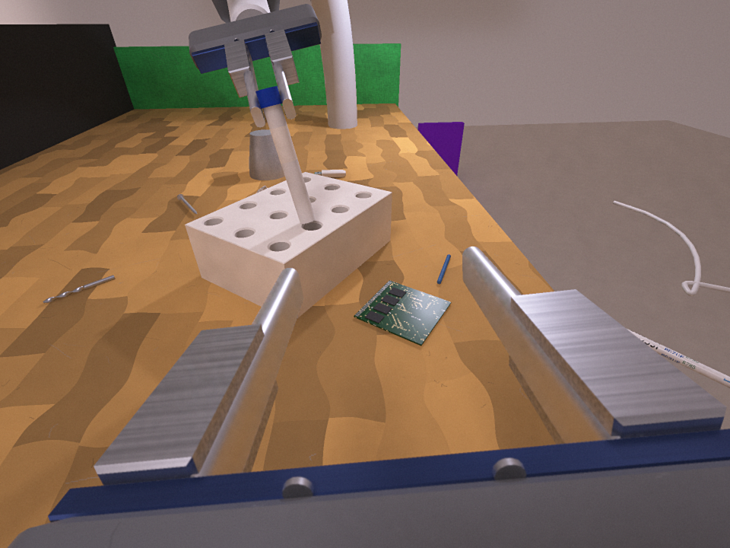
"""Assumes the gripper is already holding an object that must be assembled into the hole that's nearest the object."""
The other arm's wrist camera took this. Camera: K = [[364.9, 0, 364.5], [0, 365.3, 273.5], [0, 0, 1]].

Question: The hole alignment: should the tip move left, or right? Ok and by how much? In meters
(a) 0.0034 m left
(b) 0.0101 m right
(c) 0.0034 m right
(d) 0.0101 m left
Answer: c
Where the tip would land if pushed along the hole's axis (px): (308, 223)
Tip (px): (308, 221)

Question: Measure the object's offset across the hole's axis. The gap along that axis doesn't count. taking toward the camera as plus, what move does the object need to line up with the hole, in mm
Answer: +5.1 mm

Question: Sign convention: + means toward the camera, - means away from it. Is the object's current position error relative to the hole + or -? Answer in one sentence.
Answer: The error is -.
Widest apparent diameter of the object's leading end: 14 px
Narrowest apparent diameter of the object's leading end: 4 px
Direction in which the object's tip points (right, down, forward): [0.23, 0.87, 0.44]

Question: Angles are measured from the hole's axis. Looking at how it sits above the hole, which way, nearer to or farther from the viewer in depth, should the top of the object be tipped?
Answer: Toward the viewer

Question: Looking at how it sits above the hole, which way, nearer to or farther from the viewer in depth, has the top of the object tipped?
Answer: Away from the viewer
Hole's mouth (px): (312, 225)

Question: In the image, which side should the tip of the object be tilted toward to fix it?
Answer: Left

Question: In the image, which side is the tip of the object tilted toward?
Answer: Right
